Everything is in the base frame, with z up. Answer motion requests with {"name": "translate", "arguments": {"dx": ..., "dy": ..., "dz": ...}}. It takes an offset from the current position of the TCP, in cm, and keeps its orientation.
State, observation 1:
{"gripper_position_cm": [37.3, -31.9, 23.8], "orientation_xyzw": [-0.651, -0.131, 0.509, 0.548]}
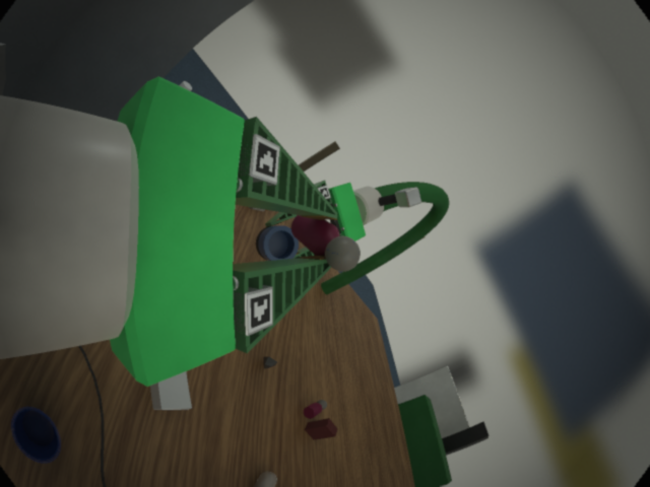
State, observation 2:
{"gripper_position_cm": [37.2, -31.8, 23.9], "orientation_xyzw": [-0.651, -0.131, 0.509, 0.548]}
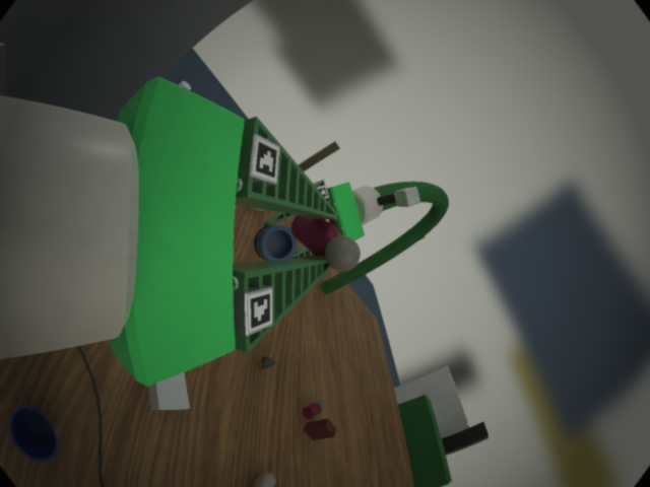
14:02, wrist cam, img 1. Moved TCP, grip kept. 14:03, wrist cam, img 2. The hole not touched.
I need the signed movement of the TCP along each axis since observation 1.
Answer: [-0.1, 0.1, 0.1]
